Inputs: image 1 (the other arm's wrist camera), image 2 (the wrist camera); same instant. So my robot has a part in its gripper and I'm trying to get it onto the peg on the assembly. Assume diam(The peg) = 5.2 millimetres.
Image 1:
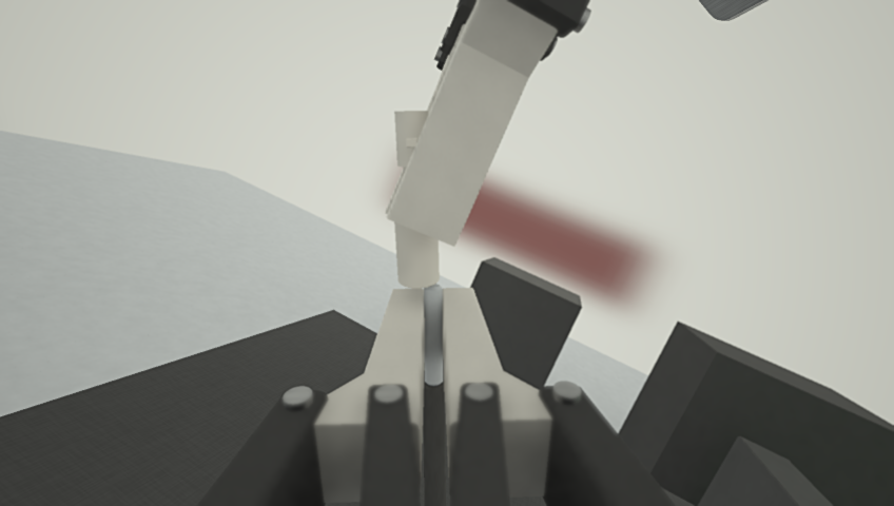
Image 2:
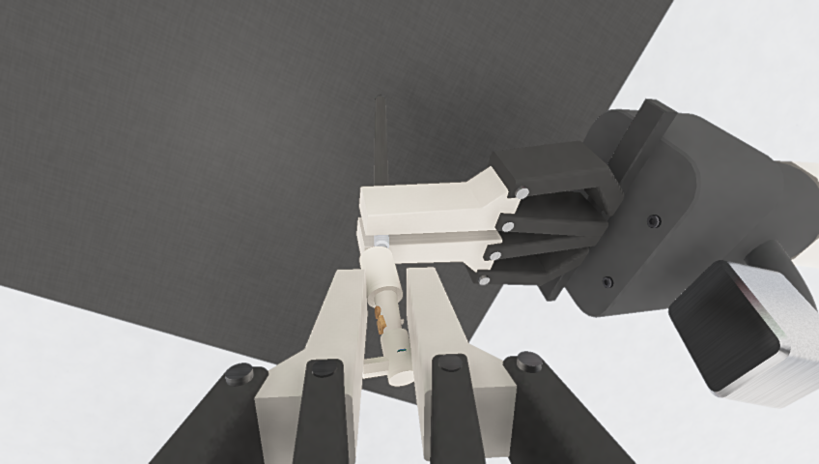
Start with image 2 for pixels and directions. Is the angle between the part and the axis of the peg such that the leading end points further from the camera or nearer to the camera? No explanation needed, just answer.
Nearer
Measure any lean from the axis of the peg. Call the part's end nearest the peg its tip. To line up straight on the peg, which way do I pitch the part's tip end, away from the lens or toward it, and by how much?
Away from the lens, 2.2°
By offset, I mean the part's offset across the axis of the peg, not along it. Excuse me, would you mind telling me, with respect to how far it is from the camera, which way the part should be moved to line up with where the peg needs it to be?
Nearer the camera
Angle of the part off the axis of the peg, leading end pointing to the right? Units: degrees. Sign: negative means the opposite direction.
-10.0
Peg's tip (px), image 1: (433,285)
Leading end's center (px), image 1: (418,280)
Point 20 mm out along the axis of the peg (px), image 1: (432,212)
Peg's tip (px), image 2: (381,247)
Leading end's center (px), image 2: (375,257)
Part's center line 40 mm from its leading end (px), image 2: (400,363)
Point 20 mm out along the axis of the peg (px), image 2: (382,292)
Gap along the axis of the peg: 1.1 mm
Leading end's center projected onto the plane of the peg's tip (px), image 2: (375,255)
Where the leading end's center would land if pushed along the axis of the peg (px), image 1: (418,284)
